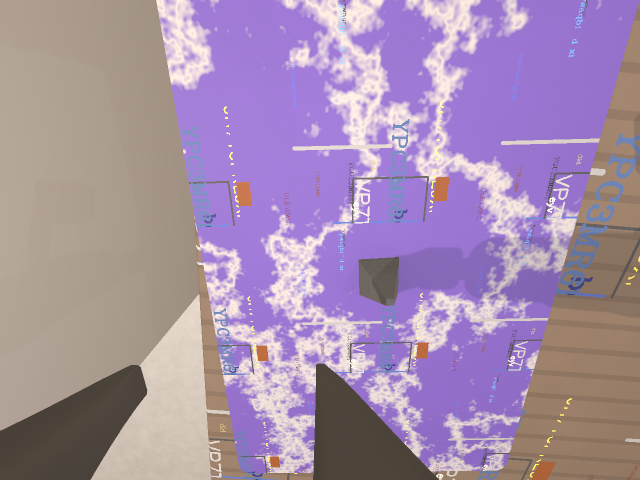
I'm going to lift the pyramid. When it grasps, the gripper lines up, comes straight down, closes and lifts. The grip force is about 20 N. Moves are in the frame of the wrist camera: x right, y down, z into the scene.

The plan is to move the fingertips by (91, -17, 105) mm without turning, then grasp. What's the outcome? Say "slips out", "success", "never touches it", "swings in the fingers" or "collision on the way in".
success

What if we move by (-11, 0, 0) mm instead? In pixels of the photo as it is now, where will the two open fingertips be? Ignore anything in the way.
(117, 378) and (289, 377)

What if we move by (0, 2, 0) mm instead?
(144, 384) and (316, 383)

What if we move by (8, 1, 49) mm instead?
(213, 337) and (331, 336)
